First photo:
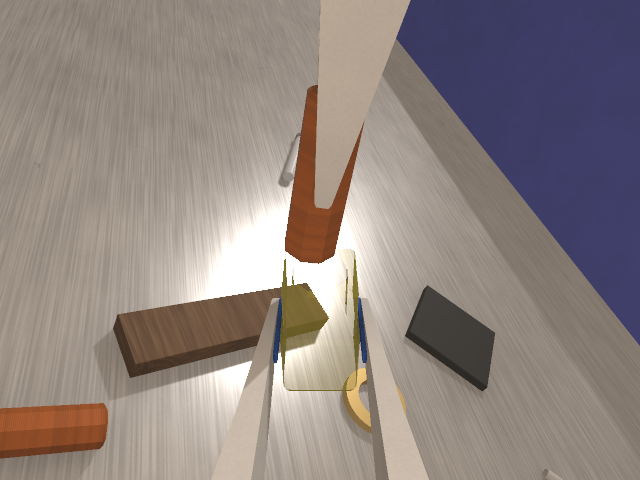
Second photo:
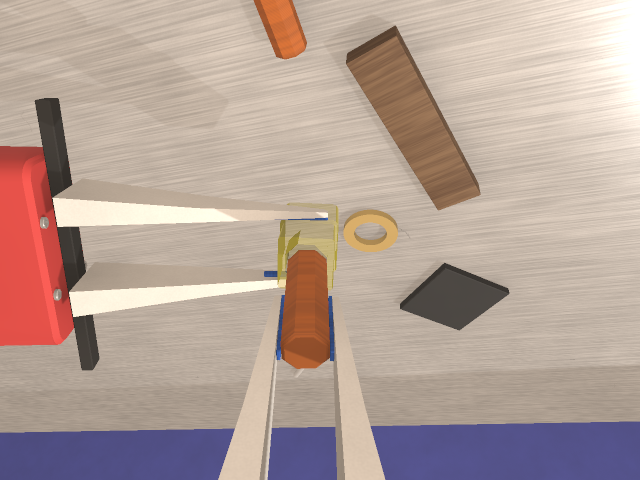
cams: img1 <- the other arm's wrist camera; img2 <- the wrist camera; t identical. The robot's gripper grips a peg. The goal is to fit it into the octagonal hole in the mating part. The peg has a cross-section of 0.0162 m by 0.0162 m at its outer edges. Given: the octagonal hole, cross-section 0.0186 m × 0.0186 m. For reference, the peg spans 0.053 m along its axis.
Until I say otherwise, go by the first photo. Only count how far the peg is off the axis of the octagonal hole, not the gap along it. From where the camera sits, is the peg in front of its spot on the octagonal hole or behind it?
behind
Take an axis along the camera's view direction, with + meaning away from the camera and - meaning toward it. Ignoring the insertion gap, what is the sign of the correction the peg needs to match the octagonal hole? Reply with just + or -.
-
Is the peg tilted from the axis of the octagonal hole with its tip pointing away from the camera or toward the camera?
Toward
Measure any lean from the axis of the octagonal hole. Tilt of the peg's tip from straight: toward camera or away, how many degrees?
Toward, 3°
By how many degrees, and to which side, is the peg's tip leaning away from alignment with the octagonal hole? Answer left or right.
9 degrees, left
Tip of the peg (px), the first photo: [308, 250]
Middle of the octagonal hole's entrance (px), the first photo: [319, 272]
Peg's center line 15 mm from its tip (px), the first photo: [315, 211]
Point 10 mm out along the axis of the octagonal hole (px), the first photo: [319, 248]
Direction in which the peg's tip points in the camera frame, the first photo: [-0.16, 0.81, 0.56]
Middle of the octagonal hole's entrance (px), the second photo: [305, 264]
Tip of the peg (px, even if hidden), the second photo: [307, 264]
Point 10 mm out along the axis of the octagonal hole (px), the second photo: [304, 273]
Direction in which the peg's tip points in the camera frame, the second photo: [-0.01, -0.51, 0.86]
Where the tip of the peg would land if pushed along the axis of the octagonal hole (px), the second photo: [308, 256]
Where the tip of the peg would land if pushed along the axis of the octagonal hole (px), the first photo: [309, 269]
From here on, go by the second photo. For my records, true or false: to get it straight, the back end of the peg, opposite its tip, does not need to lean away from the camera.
True
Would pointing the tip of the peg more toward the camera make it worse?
Yes
